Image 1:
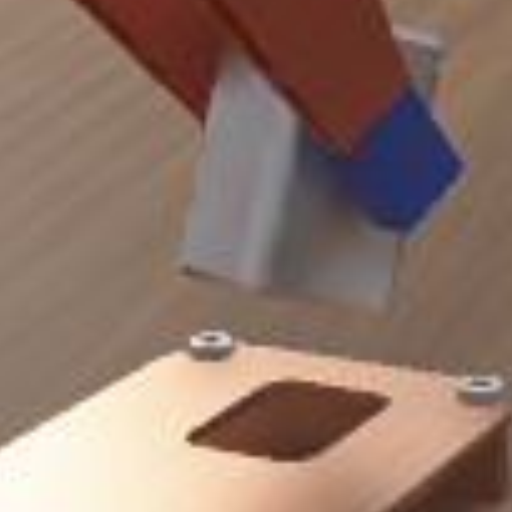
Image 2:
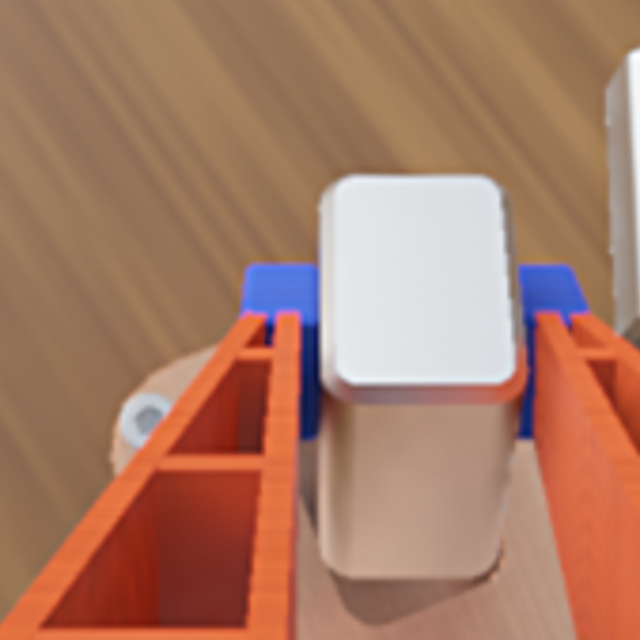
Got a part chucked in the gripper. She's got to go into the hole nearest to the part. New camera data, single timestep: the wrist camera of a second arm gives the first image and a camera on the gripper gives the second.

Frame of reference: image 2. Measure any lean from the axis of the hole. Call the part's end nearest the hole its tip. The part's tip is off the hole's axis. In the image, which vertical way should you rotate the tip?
Up

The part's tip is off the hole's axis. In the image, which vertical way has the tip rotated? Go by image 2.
Down

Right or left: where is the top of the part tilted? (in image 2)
left

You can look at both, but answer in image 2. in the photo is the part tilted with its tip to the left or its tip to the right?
right

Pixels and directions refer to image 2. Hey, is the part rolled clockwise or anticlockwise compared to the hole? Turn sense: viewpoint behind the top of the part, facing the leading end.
Clockwise

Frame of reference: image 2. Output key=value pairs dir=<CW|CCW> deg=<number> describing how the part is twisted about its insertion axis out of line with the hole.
dir=CW deg=22

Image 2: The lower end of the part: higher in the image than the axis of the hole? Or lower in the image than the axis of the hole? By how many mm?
0.2 mm lower
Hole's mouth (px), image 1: (289, 419)
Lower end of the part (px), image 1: (282, 294)
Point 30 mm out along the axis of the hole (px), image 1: (278, 178)
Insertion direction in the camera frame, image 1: [0.02, 0.94, 0.35]
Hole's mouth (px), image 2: (390, 492)
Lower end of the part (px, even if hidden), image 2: (406, 471)
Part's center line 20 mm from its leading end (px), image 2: (414, 361)
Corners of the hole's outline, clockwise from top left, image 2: (268, 415), (424, 354), (516, 570), (355, 638)
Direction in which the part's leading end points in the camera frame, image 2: [0.00, 0.67, 0.74]
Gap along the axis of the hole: 15.9 mm
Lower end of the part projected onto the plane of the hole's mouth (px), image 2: (391, 493)
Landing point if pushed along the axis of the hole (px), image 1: (288, 419)
